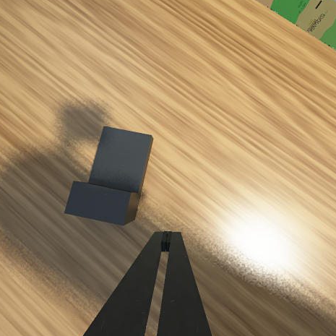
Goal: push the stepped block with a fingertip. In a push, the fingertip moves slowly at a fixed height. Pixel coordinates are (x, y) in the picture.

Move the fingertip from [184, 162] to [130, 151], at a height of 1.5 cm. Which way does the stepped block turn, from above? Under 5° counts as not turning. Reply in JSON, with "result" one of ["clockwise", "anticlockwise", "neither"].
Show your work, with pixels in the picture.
In the picture, it goes mostly left.
The center of mass is at [113, 183].
The push's line passes above the center of mass.
Pushing left, above the center of mass, turns it counterclockwise.
Answer: {"result": "anticlockwise"}
